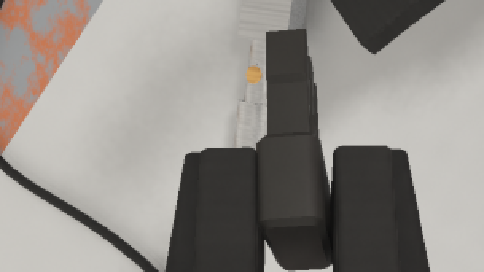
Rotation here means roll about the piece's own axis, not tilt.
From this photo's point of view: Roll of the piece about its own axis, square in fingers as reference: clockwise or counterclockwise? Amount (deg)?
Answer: 6° counterclockwise
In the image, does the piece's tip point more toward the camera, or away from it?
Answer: Away
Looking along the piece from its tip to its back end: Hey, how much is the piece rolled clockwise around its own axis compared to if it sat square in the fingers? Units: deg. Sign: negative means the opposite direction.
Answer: +6
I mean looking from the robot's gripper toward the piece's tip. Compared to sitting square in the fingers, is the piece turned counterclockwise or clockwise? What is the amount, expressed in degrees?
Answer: 6° counterclockwise
